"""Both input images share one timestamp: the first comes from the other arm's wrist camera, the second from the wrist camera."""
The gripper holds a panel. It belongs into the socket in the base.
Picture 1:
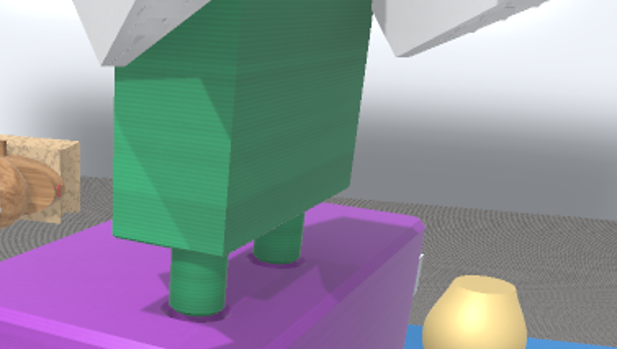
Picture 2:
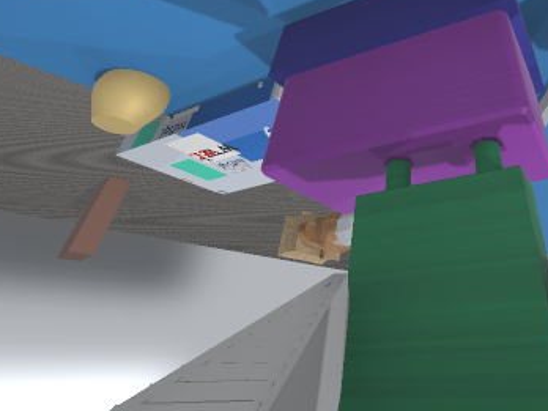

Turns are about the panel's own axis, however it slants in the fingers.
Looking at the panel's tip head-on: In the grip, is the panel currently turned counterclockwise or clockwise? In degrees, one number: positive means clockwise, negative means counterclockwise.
23
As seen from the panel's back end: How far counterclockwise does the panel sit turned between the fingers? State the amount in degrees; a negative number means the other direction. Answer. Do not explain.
23
